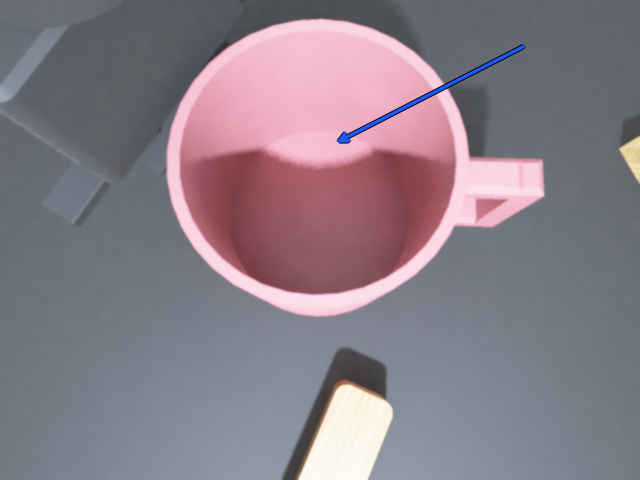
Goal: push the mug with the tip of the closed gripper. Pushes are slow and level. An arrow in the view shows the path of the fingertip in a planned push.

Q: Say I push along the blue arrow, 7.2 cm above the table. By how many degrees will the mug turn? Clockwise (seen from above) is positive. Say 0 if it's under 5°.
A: -18
